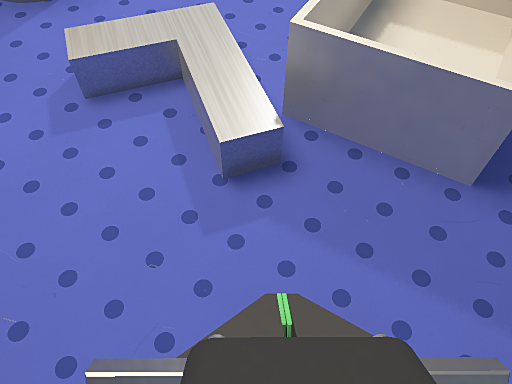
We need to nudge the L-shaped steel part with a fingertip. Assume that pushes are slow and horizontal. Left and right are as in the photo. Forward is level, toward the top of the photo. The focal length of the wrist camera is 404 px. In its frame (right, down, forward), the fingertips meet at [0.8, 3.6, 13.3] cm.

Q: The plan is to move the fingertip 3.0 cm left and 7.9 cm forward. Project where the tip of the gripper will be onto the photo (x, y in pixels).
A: [208, 129]

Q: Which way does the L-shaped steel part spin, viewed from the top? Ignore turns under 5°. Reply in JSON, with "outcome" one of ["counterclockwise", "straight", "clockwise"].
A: {"outcome": "straight"}

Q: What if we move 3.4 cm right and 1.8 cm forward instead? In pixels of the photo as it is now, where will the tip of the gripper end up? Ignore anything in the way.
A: [373, 253]

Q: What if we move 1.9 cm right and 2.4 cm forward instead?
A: [331, 237]
